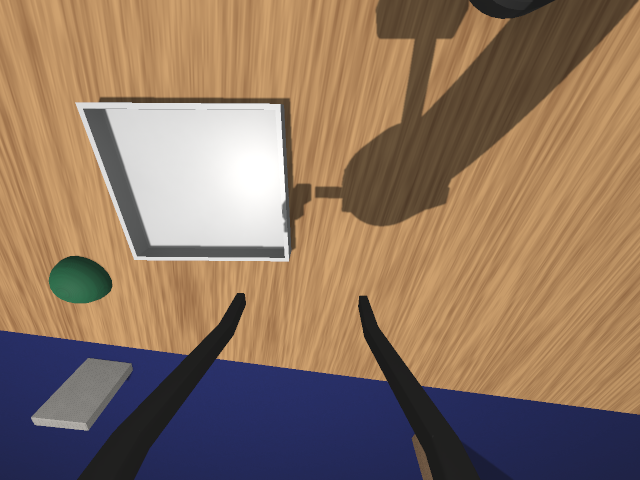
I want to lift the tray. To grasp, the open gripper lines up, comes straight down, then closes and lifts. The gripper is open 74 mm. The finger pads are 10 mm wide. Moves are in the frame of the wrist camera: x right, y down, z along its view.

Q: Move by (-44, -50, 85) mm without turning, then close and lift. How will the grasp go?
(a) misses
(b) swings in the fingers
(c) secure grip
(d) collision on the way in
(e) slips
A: c
